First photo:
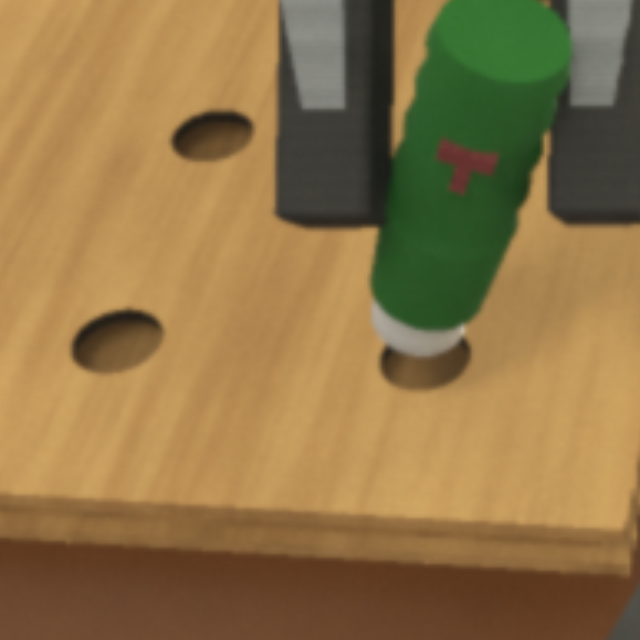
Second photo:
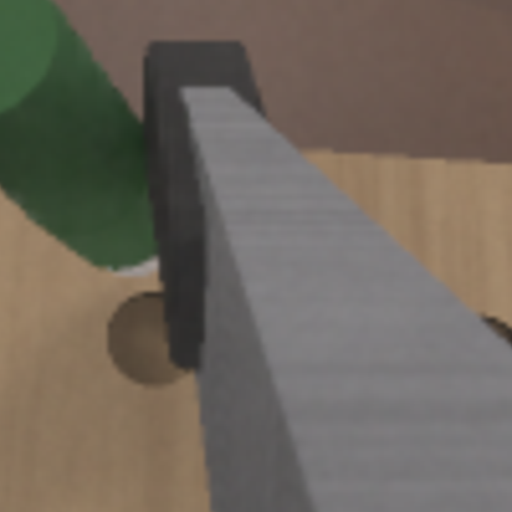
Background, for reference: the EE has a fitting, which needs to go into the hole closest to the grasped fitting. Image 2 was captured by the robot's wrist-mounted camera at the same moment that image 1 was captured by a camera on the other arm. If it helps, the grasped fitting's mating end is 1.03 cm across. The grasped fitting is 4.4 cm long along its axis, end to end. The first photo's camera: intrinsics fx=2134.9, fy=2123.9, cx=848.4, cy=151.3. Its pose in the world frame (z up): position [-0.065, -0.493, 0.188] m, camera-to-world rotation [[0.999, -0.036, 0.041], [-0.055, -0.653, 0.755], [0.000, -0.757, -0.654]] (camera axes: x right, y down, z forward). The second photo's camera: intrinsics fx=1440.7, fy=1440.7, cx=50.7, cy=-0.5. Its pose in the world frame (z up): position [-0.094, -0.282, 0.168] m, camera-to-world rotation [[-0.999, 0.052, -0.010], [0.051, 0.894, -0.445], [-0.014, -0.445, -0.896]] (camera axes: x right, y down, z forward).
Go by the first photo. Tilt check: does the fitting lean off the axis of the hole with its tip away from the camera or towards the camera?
away

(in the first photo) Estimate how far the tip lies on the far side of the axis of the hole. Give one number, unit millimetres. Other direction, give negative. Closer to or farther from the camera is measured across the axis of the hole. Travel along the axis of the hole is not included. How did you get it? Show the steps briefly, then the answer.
The first photo: tip at (417, 320), hole at (425, 357)
The second photo: tip at (137, 231), hole at (153, 338)
Let g be the gap along the axis, d the offset away from the first photo's camera, and s the offset to the right in the first photo
s ≈ -0.1 mm
In the first photo it looks 4.2 mm out along the axis: 0.7 g + 0.71 d = 4.2
In the second photo it looks 10.3 mm out along the axis: 0.23 g - 0.85 d - 0.48 s = 10.3
Solving: g = 14.3 mm, d = -8.2 mm
=> -8.2
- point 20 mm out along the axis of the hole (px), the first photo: (401, 232)
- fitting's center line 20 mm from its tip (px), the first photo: (454, 199)
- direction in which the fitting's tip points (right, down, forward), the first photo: [-0.32, 0.68, 0.66]
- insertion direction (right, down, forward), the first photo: [0.00, 0.76, 0.65]
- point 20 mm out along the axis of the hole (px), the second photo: (163, 291)
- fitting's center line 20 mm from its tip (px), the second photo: (76, 158)
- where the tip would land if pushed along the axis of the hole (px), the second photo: (132, 268)
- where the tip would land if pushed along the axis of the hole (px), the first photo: (434, 408)

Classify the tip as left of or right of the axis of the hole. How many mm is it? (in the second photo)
2.2 mm left
